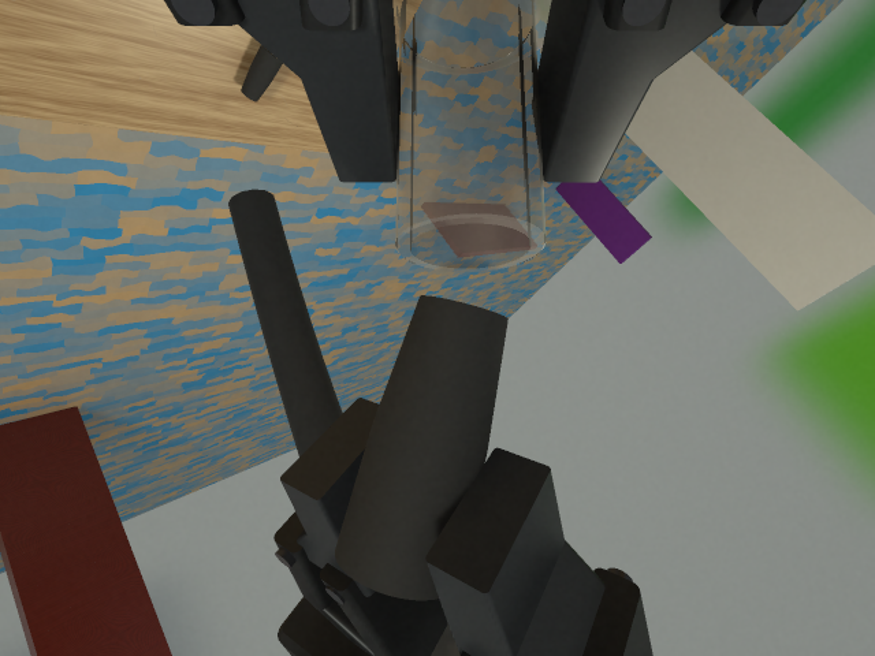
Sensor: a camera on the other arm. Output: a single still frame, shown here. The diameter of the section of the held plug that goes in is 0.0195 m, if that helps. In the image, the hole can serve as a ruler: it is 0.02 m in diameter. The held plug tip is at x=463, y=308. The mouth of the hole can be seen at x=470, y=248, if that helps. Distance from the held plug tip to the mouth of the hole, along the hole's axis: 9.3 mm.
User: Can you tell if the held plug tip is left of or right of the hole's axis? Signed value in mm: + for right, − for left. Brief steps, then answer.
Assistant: Leading end at x=463, y=308, hole at x=470, y=248
Gap along the axis ≈ 9.3 mm
Pushed straight in, it lands at x=463, y=255
Its miss has a component of 7.0 px left
Scale that way ≈ 5.92 px/mm
Offset = 7.0 / 5.92 = 1.2 mm
Final answer: -1.2

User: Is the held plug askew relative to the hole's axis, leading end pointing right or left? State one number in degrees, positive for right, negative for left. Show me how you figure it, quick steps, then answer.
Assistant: Leading end at x=463, y=308
30 mm back along its center line: x=417, y=482
If it were straight, that would be at x=465, y=495
The difference has a component of 49.5 px left
At about 6.23 px/mm, that's 49.5 / 6.23 = 7.9 mm
Its tail end leans asin(7.9 / 30) = 15° that way, so its leading end points right
Final answer: +15

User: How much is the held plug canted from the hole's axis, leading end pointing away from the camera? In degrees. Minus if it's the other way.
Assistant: -8

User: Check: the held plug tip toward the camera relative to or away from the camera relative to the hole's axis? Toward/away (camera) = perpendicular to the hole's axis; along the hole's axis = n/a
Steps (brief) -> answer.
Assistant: Leading end at x=463, y=308, hole at x=470, y=248
Gap along the axis ≈ 9.3 mm
Pushed straight in, it lands at x=463, y=255
Its miss has a component of 6.7 px away from the camera
Scale that way ≈ 2.14 px/mm
Offset = 6.7 / 2.14 = 3.1 mm
Final answer: Away

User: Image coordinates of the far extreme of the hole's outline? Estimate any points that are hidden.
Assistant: x=469, y=268

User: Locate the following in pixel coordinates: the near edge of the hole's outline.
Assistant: x=470, y=223

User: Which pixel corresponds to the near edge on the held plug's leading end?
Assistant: x=461, y=302

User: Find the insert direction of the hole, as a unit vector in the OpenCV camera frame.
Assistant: [0.00, -0.98, 0.21]

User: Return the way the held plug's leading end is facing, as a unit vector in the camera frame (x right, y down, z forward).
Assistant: [0.26, -0.97, 0.05]
